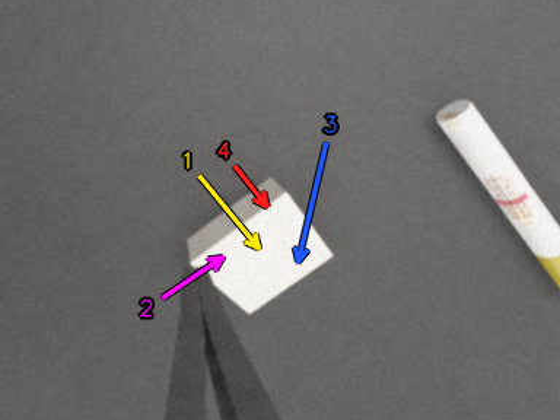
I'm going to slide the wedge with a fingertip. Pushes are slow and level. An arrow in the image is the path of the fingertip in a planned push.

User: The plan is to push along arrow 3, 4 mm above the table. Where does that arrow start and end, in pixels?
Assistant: From [326, 144] to [298, 261]

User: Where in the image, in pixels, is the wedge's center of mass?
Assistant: [254, 244]

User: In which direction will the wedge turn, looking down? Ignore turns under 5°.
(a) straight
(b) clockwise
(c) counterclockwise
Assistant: b
